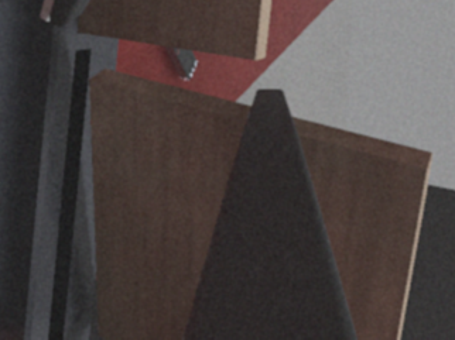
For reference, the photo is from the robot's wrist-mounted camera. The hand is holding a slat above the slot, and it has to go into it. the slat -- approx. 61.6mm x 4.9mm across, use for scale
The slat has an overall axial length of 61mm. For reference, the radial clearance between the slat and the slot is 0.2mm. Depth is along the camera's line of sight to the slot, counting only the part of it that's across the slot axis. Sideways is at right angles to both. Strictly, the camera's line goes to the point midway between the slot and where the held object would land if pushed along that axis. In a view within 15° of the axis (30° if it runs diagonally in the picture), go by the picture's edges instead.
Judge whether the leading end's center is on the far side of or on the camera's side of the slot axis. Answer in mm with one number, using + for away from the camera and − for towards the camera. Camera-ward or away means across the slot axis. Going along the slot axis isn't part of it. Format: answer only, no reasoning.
3.7

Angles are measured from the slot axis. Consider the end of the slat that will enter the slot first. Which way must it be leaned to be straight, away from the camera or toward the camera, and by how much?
Away from the camera, 2°

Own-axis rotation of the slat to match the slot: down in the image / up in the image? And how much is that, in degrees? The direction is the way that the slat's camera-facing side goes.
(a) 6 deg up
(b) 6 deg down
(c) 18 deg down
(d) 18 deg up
d

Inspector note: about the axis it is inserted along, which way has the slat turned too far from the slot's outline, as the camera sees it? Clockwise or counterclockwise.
counterclockwise

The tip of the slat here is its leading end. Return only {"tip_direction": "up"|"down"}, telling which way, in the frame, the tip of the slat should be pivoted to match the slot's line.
{"tip_direction": "down"}
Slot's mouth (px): (68, 204)
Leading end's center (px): (100, 210)
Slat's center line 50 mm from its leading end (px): (341, 292)
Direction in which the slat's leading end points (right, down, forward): [-0.93, -0.19, 0.32]
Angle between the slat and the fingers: 69 deg
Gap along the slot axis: 5.2 mm
